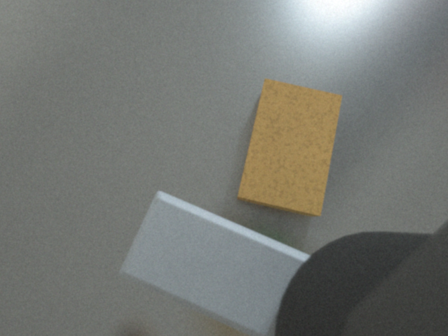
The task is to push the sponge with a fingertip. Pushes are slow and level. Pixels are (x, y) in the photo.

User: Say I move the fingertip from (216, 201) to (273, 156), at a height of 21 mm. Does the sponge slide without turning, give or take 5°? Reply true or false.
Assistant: false
